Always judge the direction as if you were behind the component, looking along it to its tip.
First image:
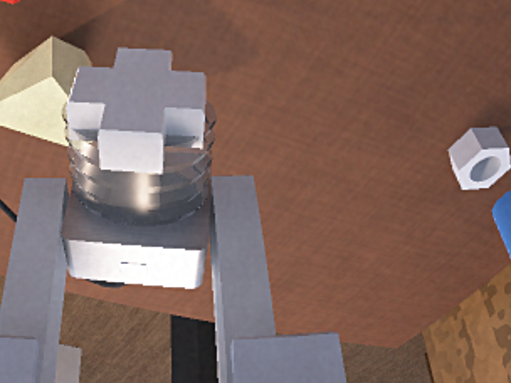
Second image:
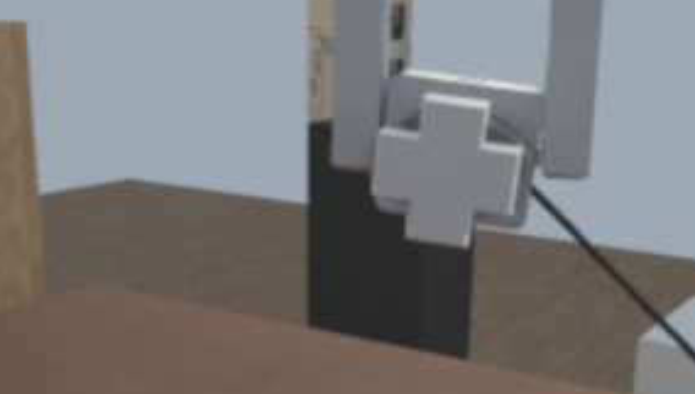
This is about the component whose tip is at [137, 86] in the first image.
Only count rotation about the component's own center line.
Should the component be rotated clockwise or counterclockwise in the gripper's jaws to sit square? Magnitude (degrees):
6° clockwise
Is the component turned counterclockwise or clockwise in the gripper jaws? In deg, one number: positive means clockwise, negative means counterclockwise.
-6
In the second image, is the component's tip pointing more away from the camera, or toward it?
toward
